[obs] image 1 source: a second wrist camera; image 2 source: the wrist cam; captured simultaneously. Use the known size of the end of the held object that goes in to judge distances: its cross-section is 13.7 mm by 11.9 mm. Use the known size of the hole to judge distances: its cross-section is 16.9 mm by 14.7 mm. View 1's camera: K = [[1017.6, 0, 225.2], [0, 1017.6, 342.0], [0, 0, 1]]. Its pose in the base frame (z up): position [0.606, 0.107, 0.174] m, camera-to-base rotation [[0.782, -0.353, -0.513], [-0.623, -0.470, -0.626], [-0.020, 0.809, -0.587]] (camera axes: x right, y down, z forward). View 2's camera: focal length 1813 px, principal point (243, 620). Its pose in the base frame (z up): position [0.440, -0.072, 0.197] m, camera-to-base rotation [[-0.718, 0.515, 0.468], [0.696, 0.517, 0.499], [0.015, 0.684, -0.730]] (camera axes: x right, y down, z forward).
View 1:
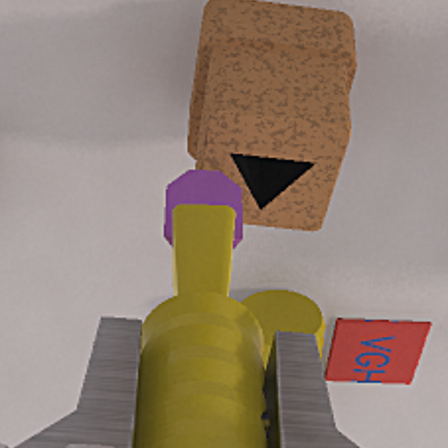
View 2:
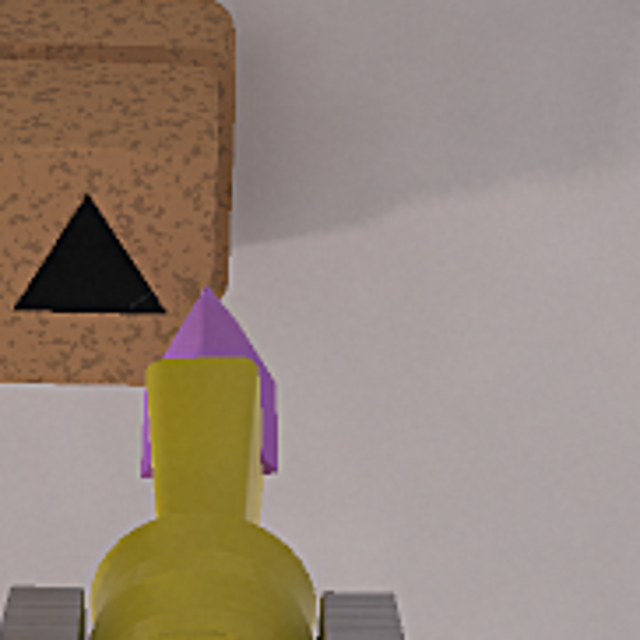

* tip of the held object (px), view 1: (204, 177)
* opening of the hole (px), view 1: (268, 176)
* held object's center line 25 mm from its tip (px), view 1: (202, 269)
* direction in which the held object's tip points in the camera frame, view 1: [0.00, -0.75, 0.66]
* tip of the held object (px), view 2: (208, 309)
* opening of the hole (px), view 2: (89, 274)
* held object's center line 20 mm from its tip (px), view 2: (206, 439)
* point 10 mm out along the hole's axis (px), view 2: (84, 327)
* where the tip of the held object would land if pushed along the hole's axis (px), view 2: (208, 289)
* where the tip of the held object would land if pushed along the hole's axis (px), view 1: (204, 162)
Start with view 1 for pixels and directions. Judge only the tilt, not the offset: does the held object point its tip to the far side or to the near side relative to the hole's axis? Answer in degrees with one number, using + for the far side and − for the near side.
+5
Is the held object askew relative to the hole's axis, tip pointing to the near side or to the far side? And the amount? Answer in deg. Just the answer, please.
5° to the far side
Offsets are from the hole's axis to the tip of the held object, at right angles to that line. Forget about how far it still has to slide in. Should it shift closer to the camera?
No
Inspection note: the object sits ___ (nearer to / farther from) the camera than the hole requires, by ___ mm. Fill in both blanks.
Nearer to, 3.2 mm
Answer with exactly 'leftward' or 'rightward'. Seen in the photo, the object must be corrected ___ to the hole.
rightward
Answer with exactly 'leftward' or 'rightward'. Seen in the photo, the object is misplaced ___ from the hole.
leftward
